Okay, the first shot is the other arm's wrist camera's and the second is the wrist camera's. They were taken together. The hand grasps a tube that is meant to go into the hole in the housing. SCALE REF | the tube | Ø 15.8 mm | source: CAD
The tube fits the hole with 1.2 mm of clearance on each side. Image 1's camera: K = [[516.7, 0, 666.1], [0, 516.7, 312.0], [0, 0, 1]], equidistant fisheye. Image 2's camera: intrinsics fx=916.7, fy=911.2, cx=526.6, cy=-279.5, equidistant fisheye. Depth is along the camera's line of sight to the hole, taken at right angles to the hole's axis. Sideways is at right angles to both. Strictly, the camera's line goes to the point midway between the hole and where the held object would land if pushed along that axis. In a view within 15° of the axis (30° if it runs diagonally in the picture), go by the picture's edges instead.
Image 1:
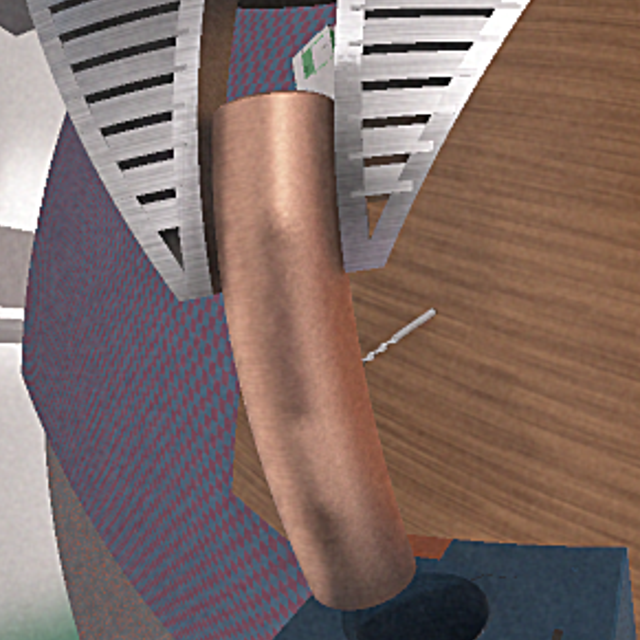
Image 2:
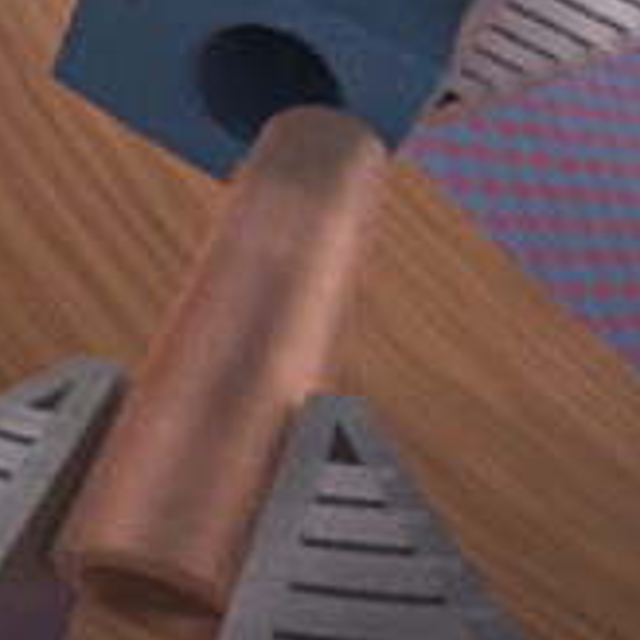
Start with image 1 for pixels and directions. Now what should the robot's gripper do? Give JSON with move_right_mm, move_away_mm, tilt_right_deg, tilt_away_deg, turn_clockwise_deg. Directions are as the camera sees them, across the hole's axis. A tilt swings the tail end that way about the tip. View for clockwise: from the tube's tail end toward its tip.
{"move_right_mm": 5.6, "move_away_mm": -8.6, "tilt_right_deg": 2, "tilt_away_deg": 0, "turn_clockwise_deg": 0}
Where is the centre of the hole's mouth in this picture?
(417, 606)
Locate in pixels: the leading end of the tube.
(362, 573)
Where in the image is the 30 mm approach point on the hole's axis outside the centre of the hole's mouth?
(357, 378)
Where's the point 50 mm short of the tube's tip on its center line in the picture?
(276, 187)
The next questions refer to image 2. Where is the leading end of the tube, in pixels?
(323, 161)
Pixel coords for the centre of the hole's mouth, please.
(262, 96)
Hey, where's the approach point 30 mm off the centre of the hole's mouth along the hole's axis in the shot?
(163, 261)
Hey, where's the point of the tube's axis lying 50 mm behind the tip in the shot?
(189, 511)
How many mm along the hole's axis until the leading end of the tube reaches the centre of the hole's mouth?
1.4 mm
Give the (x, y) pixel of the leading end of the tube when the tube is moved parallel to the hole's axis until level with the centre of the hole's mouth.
(326, 154)
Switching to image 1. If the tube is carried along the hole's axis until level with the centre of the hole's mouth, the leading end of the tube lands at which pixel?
(365, 581)
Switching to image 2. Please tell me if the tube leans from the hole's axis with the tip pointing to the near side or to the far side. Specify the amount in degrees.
far side, 0.9 degrees
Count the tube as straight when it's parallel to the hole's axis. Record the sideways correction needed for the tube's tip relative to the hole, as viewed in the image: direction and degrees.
Right, 1.5°
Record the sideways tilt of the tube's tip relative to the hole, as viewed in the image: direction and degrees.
Left, 1.5°
